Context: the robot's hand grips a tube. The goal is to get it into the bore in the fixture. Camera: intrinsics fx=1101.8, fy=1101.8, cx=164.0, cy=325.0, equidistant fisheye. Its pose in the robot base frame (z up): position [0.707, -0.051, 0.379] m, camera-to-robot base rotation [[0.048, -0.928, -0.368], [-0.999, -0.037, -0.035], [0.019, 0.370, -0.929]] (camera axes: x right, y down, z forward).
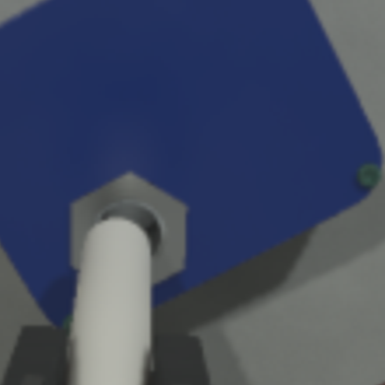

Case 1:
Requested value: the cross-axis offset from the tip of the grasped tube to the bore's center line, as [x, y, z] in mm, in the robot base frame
[-1.1, -2.4, 0.0]
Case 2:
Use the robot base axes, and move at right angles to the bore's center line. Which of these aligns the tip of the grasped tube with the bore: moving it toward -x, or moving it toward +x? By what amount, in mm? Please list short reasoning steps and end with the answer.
Move to the right ≈ 2.5 mm, along [-0.02, -1.00, 0.00]
Move further from the camera ≈ 1.1 mm, along [-1.00, 0.02, 0.00]
x: 2.5 × -0.02 + 1.1 × -1.0 = -1.2 mm
Answer: 1.2 mm -x
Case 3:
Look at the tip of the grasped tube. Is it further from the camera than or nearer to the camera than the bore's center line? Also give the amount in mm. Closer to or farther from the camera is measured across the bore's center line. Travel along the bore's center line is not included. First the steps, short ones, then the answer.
Leading end at [116, 249], bore at [128, 236]
Gap along the axis ≈ 13.9 mm
Pushed straight in, it lands at [118, 231]
Its miss has a component of 4.5 px nearer to the camera
Scale that way ≈ 4.21 px/mm
Offset = 4.5 / 4.21 = 1.1 mm
Answer: 1.1 mm nearer
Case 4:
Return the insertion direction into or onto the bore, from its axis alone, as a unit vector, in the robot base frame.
[0.00, 0.00, -1.00]
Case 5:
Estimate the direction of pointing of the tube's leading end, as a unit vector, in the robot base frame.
[0.05, 0.00, -1.00]
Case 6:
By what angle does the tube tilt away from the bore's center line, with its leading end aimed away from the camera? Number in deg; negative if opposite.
-3
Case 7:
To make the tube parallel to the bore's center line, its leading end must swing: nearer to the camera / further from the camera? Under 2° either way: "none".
Further
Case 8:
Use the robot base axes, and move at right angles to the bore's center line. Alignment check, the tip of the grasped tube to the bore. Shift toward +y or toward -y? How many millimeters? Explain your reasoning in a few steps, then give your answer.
Move to the right ≈ 2.5 mm, along [-0.02, -1.00, 0.00]
Move further from the camera ≈ 1.1 mm, along [-1.00, 0.02, 0.00]
y: 2.5 × -1.0 + 1.1 × 0.02 = -2.5 mm
Answer: 2.5 mm -y
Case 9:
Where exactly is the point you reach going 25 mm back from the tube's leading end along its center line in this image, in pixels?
[113, 295]
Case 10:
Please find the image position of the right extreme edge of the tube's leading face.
[149, 251]
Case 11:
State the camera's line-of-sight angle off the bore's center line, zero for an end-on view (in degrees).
17
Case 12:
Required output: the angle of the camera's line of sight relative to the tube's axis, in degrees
21
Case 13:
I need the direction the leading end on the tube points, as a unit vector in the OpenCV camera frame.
[-0.02, -0.42, 0.91]
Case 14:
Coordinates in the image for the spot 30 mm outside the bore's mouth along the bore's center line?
[126, 279]
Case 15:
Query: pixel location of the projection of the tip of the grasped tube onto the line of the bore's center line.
[127, 255]
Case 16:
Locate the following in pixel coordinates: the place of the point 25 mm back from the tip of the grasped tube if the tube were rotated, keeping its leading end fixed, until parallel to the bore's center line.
[113, 289]
